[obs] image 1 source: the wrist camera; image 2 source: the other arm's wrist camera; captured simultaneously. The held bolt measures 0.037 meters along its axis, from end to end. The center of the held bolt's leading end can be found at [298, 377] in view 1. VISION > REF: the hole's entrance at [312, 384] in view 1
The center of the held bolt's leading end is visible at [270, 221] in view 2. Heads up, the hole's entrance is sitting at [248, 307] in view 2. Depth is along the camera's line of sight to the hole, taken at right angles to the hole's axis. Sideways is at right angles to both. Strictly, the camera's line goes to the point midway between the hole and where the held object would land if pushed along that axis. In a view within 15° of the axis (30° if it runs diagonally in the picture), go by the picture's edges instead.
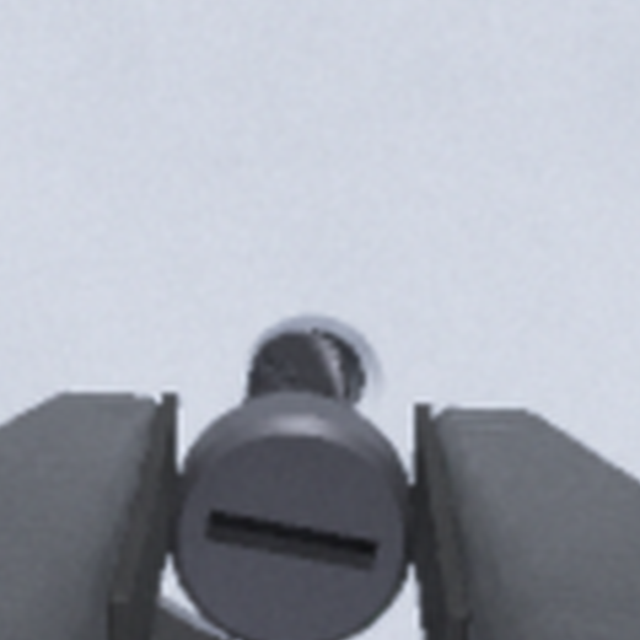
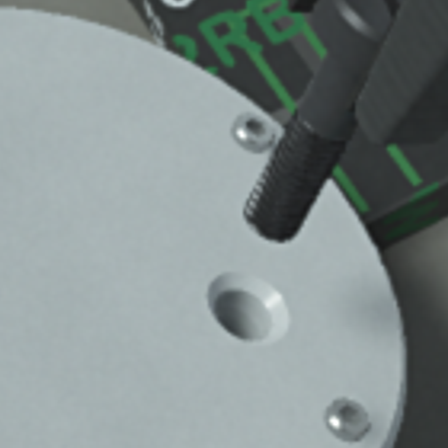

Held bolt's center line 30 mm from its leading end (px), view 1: [293, 501]
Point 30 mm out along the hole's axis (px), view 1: [280, 490]
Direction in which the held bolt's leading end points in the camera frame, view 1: [0.01, -0.21, 0.98]
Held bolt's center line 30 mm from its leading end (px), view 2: [365, 48]
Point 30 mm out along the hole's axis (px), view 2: [341, 166]
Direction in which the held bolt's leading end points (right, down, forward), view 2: [-0.41, 0.54, 0.74]
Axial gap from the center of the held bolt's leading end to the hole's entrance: 0.0193 m
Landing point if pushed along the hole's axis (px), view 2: [213, 310]
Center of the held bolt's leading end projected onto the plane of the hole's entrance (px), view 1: [317, 319]
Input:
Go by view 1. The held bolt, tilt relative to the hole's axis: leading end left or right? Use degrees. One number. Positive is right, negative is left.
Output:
-4
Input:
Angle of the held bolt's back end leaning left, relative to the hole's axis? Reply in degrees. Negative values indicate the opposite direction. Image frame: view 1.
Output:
-4
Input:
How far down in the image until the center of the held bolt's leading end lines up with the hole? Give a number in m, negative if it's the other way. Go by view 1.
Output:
+0.0057
